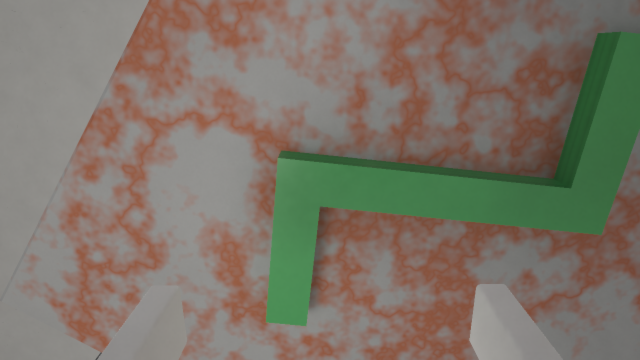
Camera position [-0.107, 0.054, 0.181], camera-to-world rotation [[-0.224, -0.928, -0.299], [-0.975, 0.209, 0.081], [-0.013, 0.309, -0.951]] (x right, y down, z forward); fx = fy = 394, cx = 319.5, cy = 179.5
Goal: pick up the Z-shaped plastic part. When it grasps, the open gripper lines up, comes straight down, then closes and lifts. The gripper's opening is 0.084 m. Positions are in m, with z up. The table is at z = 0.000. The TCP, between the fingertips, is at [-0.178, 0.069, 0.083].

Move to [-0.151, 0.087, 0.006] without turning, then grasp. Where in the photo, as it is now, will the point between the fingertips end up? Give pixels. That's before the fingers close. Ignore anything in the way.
[277, 165]

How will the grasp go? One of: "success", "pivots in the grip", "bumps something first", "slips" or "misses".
bumps something first

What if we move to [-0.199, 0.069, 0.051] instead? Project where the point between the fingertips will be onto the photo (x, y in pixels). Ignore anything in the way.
[338, 302]

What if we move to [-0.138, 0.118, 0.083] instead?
[122, 223]

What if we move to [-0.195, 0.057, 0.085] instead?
[379, 354]

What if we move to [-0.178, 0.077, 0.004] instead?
[310, 212]

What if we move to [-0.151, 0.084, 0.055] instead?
[267, 203]
